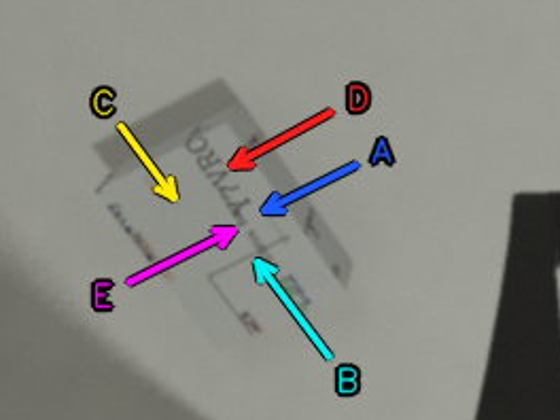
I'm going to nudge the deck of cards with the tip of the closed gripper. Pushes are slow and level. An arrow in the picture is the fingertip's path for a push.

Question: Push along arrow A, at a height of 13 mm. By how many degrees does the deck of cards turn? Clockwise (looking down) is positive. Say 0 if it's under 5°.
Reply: 0
